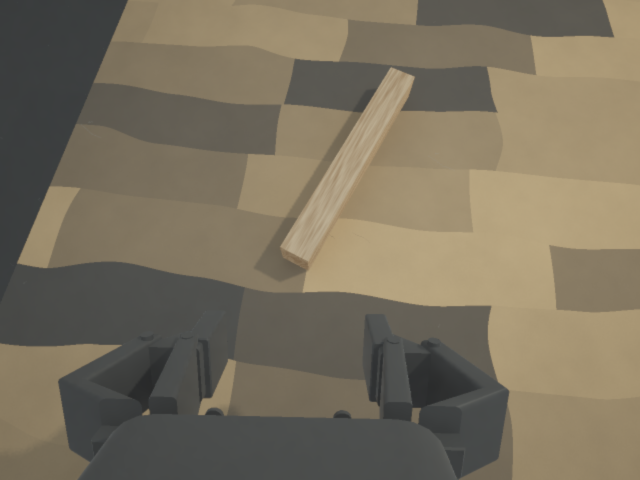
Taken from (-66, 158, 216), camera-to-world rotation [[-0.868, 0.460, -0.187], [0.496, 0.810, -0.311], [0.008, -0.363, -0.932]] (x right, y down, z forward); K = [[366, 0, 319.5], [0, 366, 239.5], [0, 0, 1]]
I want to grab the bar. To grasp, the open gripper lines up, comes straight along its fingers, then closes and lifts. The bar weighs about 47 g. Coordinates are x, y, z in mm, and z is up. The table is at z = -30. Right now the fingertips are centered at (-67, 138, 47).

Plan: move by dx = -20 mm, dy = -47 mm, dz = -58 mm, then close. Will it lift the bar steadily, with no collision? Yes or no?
No

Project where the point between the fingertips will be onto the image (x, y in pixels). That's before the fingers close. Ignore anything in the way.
(293, 267)

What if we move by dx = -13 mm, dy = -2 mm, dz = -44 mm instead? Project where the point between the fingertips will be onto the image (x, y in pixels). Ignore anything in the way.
(317, 333)

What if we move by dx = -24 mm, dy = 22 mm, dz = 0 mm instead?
(365, 355)

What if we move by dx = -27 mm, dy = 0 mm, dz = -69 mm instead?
(338, 329)

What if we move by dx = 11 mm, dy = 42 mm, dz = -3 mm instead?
(320, 442)

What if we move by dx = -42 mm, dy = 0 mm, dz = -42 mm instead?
(363, 309)

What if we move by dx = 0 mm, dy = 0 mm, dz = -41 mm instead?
(299, 347)

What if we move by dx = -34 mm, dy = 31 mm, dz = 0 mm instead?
(397, 363)

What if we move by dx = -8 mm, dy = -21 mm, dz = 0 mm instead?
(289, 289)
